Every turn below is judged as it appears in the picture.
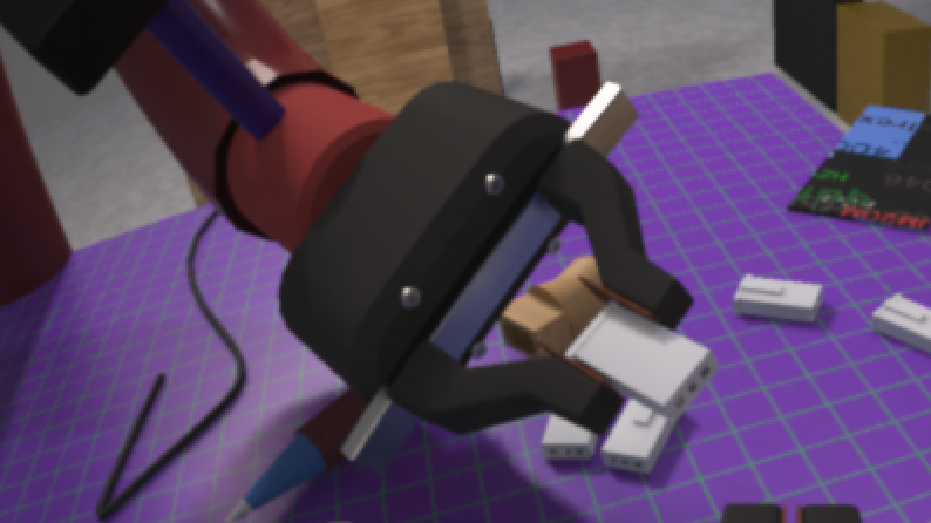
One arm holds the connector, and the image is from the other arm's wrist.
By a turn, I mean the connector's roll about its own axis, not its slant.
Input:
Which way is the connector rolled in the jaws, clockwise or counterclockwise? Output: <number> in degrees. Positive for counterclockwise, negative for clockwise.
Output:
-9.6
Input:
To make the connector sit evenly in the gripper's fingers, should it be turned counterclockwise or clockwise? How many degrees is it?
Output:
Counterclockwise, 9.6°
